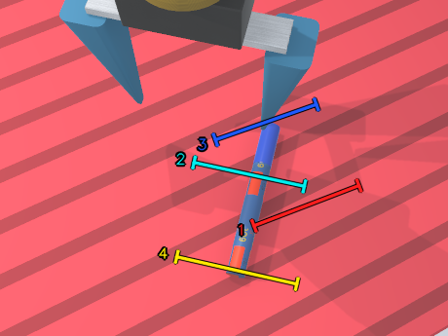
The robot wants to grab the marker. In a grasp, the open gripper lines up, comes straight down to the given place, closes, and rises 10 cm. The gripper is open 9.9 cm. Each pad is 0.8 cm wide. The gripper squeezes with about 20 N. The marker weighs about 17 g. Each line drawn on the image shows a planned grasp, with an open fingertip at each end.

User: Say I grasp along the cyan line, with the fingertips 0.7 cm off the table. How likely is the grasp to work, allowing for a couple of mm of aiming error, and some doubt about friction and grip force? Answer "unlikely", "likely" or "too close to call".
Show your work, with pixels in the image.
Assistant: Open fingertips: [194, 162] and [304, 186]
Way in: clear.
The fingers overlap it by 0.9 cm from their tips.
Width at the pads: 1.5 cm
Once gripped, the pads press on it about 5° from head-on.
Weight: about 17 g
Center of mass: [254, 196], 2.0 cm horizontally from the middle of where it's gripped
The pads can hold that.
Answer: likely
